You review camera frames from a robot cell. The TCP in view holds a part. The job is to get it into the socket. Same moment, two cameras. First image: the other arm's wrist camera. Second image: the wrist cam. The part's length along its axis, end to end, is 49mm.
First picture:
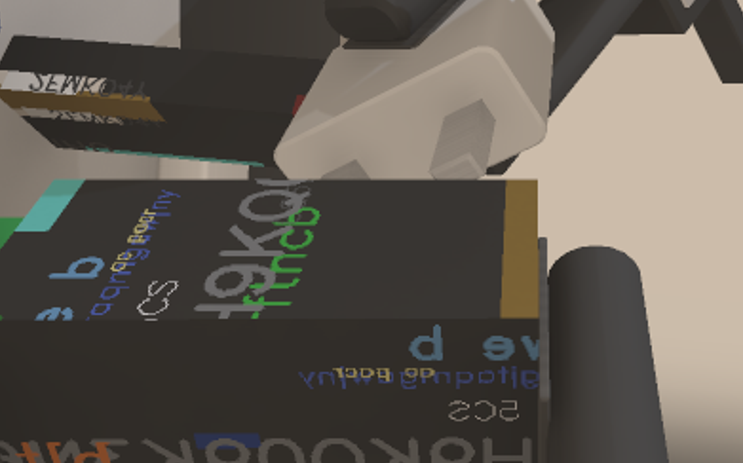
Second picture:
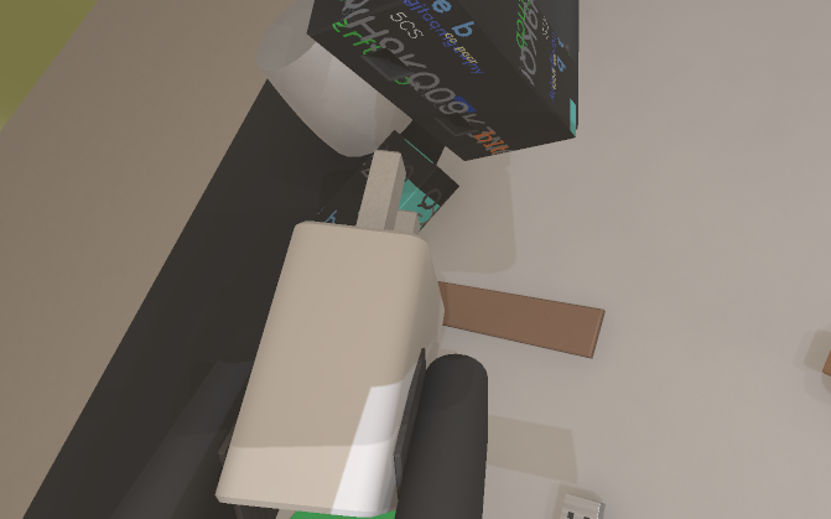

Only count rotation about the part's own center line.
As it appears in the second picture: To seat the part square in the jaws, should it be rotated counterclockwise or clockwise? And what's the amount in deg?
counterclockwise, 2 degrees
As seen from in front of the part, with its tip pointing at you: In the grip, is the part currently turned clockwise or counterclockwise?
counterclockwise
